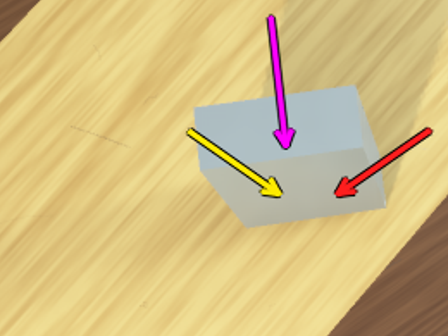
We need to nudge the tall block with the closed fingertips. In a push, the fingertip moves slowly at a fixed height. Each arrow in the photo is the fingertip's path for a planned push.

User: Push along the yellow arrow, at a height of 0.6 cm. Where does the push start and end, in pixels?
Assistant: From [190, 132] to [278, 193]

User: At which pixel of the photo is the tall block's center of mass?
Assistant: [297, 161]

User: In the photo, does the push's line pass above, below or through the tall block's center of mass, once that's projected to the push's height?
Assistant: Below it

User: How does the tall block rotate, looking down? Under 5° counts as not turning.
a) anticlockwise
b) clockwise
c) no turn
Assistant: a
